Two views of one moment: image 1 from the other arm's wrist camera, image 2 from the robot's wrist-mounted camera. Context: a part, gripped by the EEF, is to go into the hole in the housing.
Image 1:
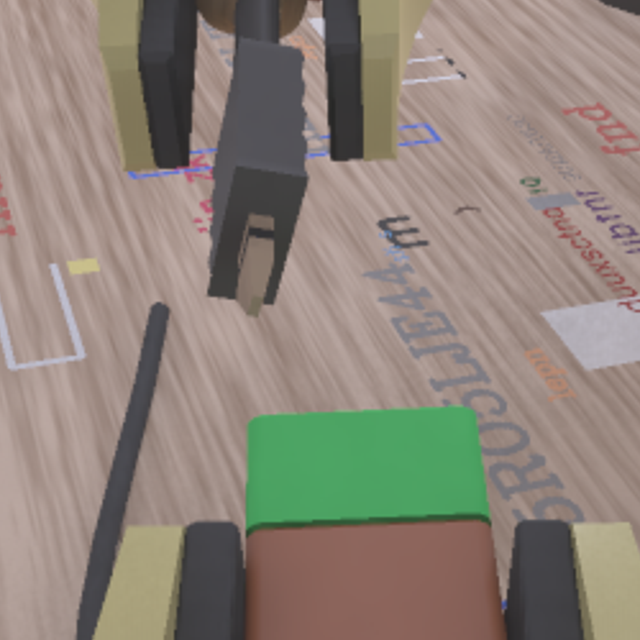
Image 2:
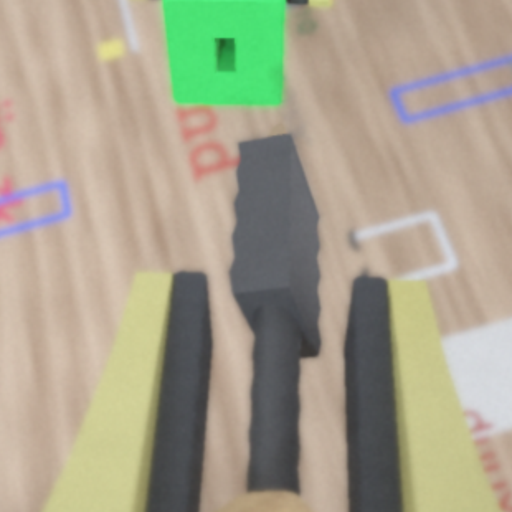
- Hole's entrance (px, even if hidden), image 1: [363, 489]
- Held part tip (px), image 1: [255, 306]
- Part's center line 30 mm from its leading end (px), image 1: [257, 24]
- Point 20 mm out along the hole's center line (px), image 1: [348, 241]
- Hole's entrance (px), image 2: [225, 56]
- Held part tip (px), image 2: [281, 129]
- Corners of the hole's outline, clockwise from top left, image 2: [214, 39], [234, 39], [235, 73], [216, 73]
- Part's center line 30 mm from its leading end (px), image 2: [274, 455]
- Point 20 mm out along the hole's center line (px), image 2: [211, 212]
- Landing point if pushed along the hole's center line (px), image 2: [284, 39]
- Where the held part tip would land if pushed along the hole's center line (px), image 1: [254, 468]
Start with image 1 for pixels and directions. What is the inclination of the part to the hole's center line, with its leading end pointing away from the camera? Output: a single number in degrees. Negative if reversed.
-1
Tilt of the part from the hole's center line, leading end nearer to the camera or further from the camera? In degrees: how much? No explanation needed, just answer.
Nearer, 1 degree
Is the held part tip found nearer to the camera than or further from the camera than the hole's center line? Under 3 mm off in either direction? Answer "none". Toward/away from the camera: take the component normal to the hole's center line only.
none
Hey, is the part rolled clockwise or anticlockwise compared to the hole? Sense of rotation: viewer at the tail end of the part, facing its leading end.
Anticlockwise
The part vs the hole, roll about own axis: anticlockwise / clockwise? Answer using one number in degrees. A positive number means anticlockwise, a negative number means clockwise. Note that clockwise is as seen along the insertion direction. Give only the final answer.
+15
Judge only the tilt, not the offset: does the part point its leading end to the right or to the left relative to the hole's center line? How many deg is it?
0 degrees
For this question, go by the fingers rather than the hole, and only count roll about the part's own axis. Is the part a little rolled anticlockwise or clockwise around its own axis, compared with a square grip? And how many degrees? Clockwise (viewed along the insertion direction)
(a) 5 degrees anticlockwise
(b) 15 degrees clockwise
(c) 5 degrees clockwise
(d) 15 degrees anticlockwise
d
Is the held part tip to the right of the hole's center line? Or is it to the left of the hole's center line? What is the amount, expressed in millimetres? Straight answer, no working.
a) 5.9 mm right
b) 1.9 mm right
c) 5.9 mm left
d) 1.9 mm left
c
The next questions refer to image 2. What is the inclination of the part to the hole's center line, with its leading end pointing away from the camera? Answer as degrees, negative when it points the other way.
-1
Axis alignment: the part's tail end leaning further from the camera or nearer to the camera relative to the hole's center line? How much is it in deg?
Further, 1 degree
